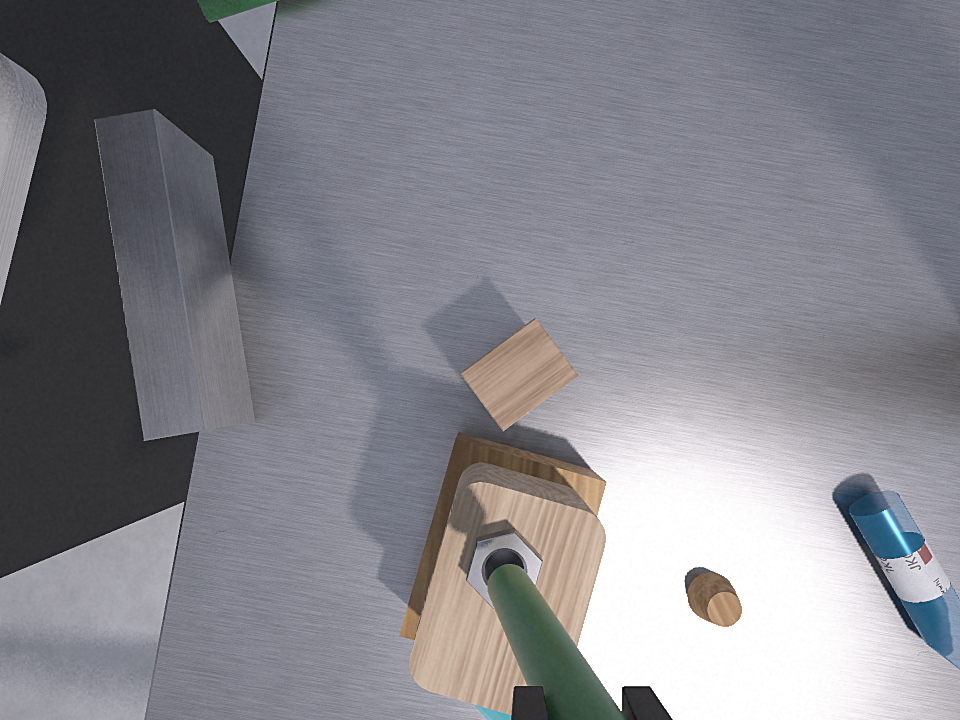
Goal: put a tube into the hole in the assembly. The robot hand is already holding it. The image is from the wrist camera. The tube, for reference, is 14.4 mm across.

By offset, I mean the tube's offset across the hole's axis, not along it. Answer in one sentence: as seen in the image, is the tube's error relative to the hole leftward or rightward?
Its error is rightward.
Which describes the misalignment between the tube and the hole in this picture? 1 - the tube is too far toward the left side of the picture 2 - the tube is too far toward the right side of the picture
2
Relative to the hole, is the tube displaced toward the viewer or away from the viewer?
Toward the viewer
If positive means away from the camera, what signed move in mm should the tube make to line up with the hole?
+3.0 mm
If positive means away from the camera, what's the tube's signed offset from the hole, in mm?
-3.0 mm
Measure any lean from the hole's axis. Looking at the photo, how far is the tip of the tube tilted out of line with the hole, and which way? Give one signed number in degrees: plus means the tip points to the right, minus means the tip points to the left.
-7.6°
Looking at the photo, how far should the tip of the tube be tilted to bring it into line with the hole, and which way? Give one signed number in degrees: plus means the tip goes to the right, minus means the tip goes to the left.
7.6°
